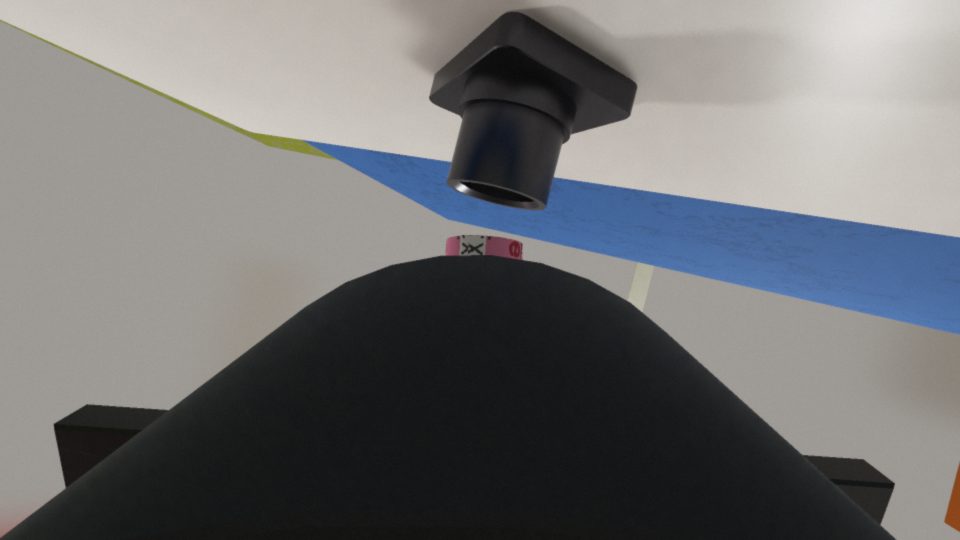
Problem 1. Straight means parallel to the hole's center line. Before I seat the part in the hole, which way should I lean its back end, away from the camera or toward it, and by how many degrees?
Away from the camera, by 6 degrees.
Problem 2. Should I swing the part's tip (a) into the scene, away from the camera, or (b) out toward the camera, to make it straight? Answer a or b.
b
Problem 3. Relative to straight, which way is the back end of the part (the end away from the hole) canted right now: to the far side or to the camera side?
Camera side
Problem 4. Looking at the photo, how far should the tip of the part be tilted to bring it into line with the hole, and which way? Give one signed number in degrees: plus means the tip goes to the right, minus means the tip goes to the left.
10°
